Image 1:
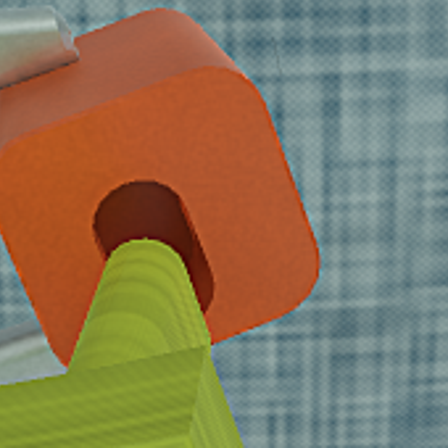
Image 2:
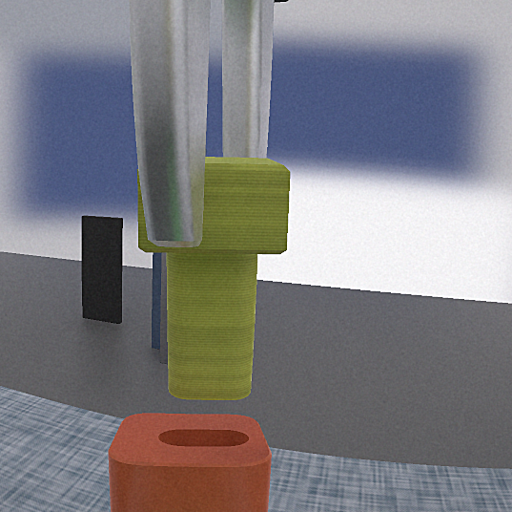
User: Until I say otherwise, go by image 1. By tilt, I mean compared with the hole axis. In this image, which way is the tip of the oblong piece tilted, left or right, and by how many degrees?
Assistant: Right, 16 degrees
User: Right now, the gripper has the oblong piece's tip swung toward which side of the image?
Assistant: Right
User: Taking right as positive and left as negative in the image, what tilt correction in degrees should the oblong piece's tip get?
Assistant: -16°
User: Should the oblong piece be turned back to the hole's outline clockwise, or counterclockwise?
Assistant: counterclockwise
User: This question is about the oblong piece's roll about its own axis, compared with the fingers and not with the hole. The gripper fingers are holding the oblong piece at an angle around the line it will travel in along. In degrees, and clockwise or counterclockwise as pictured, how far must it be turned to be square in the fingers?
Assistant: 20 degrees, clockwise
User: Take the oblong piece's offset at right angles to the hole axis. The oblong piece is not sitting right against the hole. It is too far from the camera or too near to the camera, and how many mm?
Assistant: Too far from the camera, by 1.1 mm.
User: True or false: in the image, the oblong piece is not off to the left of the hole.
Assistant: False
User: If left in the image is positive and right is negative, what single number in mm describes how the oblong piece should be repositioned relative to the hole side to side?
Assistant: -1.7 mm
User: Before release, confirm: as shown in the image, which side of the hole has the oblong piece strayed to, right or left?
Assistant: Left
